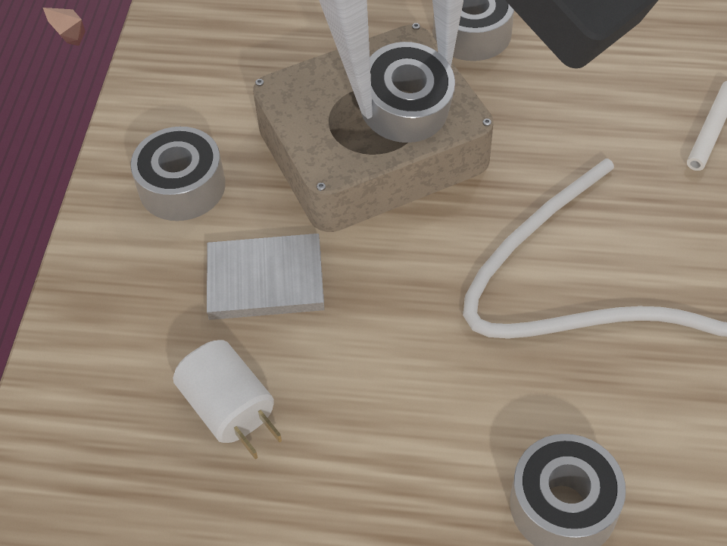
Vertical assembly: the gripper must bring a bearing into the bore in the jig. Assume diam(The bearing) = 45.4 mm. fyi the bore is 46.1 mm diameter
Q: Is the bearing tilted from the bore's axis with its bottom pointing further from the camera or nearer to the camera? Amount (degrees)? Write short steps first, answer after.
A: Bottom at (403, 104)
20 mm back along its center line: (408, 80)
If it were straight, that would be at (403, 76)
The difference has a component of 4.1 px nearer to the camera
At about 1.48 px/mm, that's 4.1 / 1.48 = 2.8 mm
Its tail end leans asin(2.8 / 20) = 8° that way, so its bottom points further from the camera
So: further, 8°
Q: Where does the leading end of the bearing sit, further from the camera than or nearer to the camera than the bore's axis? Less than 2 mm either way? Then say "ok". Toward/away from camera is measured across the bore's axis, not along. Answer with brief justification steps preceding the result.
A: Bottom at (403, 104), bore at (374, 119)
Gap along the axis ≈ 5.3 mm
Pushed straight in, it lands at (403, 112)
Its miss has a component of 7.2 px further from the camera
Scale that way ≈ 1.46 px/mm
Offset = 7.2 / 1.46 = 4.9 mm
So: further
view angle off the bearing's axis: 36°
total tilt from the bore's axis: 10°
